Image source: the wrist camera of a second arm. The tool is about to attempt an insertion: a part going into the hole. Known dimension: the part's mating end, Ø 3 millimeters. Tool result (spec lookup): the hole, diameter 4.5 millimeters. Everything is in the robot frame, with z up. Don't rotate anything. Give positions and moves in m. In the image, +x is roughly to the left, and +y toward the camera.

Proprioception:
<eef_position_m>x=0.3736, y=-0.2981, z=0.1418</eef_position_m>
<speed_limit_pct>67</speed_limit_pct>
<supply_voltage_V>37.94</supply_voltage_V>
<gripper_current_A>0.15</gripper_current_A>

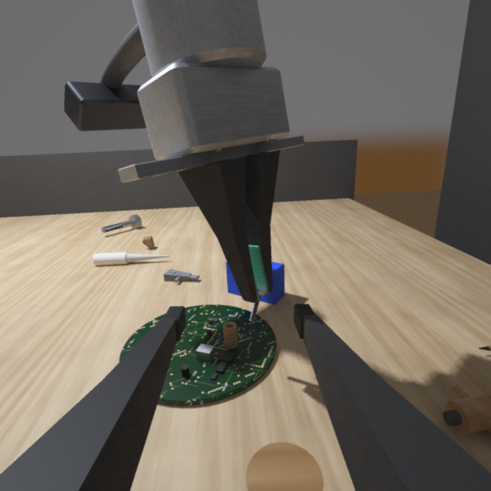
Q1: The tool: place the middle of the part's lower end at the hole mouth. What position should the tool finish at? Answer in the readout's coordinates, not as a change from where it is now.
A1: x=0.3867, y=-0.3174, z=0.1275

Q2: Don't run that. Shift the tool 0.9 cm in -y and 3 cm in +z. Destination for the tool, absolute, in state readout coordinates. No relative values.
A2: x=0.3736, y=-0.3071, z=0.1718
